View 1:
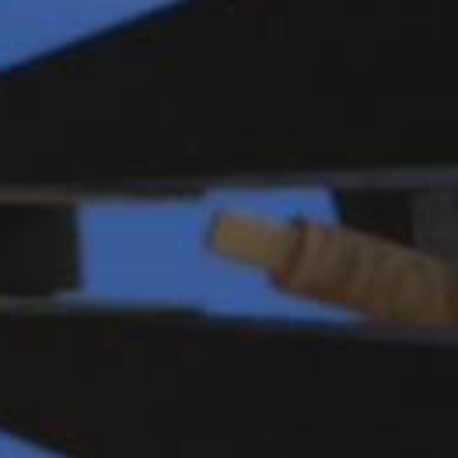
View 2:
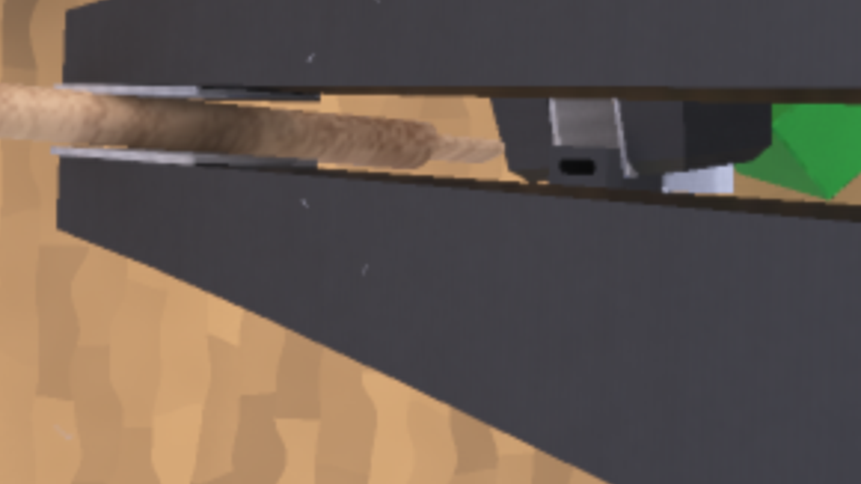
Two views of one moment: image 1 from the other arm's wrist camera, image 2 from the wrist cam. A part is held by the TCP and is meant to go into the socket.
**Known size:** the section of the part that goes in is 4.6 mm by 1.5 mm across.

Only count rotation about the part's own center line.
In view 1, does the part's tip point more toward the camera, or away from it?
Toward
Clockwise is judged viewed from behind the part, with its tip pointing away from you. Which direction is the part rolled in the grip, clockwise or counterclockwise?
Counterclockwise
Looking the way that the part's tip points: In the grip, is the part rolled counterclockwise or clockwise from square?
Counterclockwise
